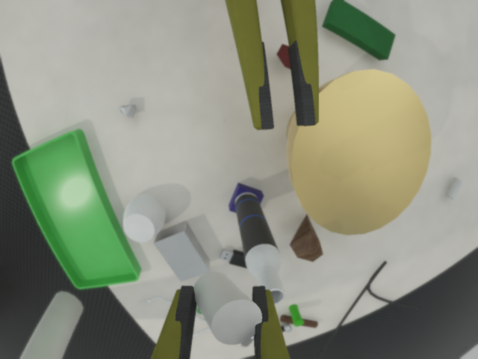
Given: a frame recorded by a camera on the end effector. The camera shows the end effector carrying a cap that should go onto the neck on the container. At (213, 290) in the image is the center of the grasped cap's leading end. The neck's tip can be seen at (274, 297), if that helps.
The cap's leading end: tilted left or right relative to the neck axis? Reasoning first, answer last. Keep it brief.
Leading end at (213, 290)
20 mm back along its center line: (229, 312)
If it were straight, that would be at (214, 328)
The difference has a component of 18.4 px right
At about 2.92 px/mm, that's 18.4 / 2.92 = 6.3 mm
Its tail end leans asin(6.3 / 20) = 18° that way, so its leading end points left
Answer: left

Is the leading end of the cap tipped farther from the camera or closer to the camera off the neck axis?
farther

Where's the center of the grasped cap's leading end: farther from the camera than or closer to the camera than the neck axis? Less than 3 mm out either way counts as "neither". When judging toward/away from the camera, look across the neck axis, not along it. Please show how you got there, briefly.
Leading end at (213, 290), neck at (274, 297)
Gap along the axis ≈ 19.1 mm
Pushed straight on, it lands at (212, 262)
Its miss has a component of 44.6 px closer to the camera
Scale that way ≈ 1.46 px/mm
Offset = 44.6 / 1.46 = 30.5 mm
Answer: closer

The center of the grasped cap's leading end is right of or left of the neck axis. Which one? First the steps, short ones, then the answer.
Leading end at (213, 290), neck at (274, 297)
Gap along the axis ≈ 19.1 mm
Pushed straight on, it lands at (212, 262)
Its miss has a component of 54.6 px left
Scale that way ≈ 2.02 px/mm
Offset = 54.6 / 2.02 = 27.0 mm
Answer: left

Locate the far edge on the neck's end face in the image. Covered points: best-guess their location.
(274, 304)

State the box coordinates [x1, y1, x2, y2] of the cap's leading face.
[193, 271, 232, 308]

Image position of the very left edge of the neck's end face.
(262, 299)

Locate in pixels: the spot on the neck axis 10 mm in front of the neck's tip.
(278, 310)

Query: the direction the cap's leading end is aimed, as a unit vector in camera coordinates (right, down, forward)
[-0.35, 0.00, 0.94]
